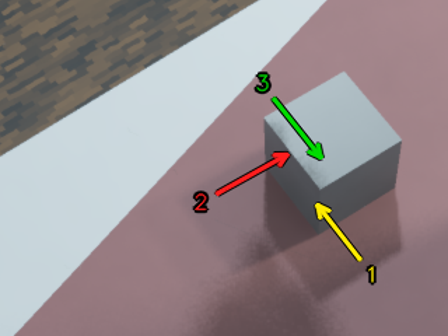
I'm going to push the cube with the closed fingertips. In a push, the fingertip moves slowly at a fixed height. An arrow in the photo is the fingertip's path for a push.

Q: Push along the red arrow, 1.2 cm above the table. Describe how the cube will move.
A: It slides, and turns clockwise by about 35° (seen from above).
